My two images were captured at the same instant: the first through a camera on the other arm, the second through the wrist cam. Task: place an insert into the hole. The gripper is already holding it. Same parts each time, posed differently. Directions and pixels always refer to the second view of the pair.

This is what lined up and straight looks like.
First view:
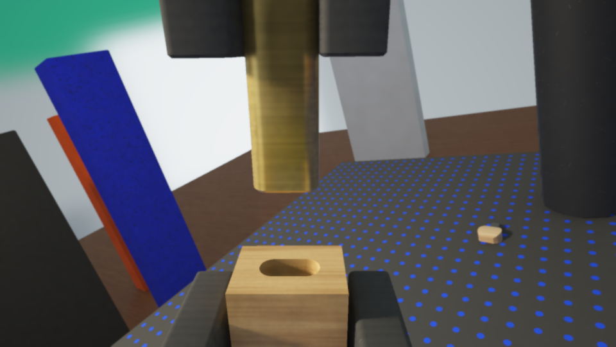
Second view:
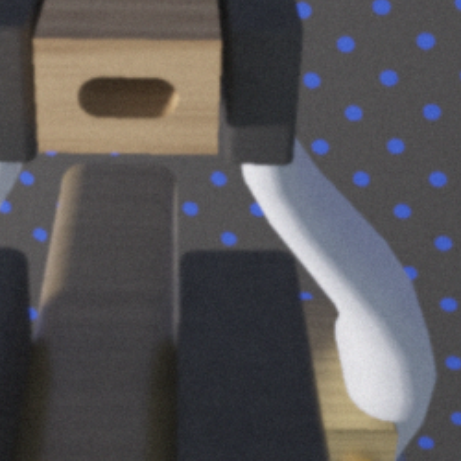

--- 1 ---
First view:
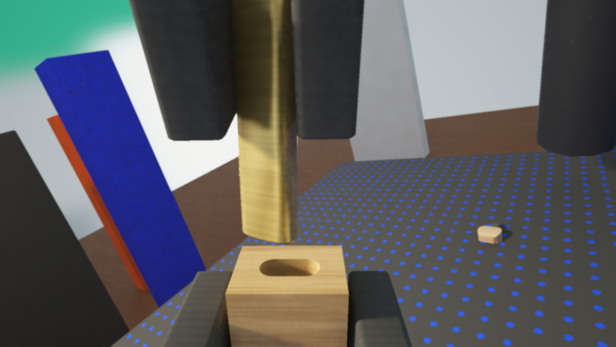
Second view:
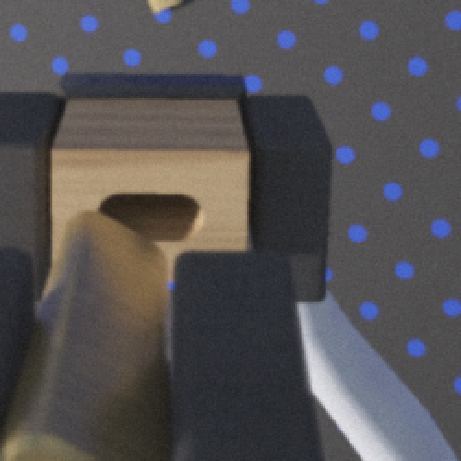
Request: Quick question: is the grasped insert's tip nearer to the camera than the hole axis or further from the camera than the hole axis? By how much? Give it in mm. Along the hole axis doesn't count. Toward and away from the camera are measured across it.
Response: 0 mm

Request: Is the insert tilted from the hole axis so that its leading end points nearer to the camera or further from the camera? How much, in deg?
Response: Further, 6 degrees

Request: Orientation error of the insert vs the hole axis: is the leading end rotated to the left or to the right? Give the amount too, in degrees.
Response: 0 degrees

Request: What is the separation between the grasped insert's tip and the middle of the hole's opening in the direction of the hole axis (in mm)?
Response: 7 mm
